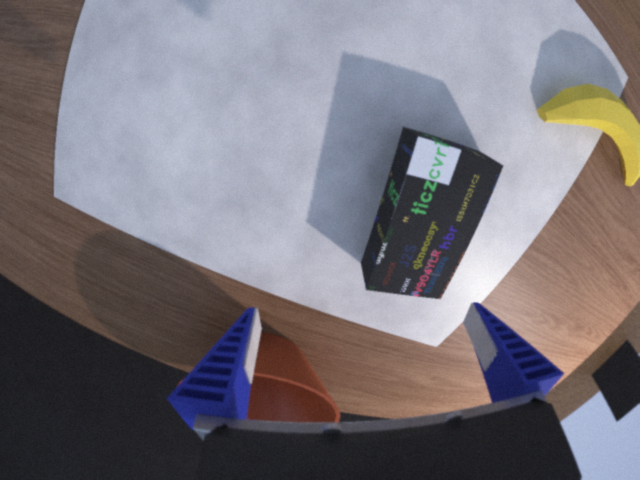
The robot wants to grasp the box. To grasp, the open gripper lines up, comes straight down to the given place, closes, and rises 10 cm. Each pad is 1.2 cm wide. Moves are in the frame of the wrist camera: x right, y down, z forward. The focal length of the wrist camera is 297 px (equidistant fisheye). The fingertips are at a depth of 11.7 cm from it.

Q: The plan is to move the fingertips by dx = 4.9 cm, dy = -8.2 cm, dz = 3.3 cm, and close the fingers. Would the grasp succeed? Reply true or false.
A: true

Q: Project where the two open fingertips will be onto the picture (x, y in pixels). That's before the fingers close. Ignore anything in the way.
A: (365, 144) and (506, 156)
